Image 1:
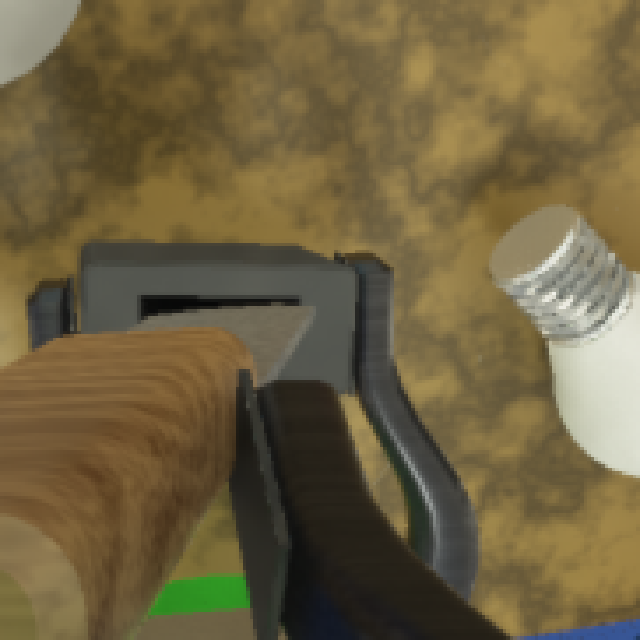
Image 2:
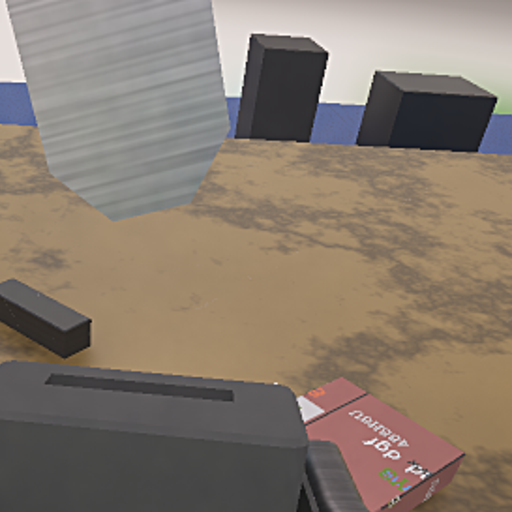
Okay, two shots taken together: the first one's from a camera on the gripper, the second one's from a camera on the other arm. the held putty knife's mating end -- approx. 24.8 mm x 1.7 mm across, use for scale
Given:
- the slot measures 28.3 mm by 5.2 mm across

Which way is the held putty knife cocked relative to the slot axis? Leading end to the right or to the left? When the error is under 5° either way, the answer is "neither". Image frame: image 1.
Right

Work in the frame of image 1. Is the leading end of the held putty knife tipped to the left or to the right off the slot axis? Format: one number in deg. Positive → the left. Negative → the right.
-16

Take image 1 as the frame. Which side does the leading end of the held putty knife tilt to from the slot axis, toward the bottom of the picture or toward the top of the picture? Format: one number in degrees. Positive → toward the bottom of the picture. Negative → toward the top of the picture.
-1

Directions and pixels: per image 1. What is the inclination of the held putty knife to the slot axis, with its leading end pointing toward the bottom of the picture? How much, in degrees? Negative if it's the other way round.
-1

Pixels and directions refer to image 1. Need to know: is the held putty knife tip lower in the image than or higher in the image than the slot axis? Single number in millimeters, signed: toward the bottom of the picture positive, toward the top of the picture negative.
-3.4

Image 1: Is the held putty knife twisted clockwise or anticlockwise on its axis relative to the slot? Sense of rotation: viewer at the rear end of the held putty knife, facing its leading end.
Anticlockwise

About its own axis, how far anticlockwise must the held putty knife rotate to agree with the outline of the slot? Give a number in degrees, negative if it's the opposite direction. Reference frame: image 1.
-7

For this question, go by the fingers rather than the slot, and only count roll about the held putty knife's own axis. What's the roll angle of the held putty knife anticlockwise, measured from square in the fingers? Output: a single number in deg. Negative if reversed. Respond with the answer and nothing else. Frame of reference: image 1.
+7
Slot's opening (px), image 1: (219, 311)
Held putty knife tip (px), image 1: (238, 310)
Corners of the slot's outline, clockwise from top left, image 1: (138, 295), (300, 297), (299, 327), (138, 324)
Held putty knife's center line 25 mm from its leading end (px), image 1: (211, 334)
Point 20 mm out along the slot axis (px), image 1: (234, 327)
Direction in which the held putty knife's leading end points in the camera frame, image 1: [0.25, -0.22, 0.94]
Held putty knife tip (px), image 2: (151, 212)
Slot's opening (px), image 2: (139, 387)
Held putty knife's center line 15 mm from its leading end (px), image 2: (127, 93)
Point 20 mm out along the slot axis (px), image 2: (147, 250)
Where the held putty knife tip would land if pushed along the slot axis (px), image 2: (141, 380)
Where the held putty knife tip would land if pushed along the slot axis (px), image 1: (219, 292)
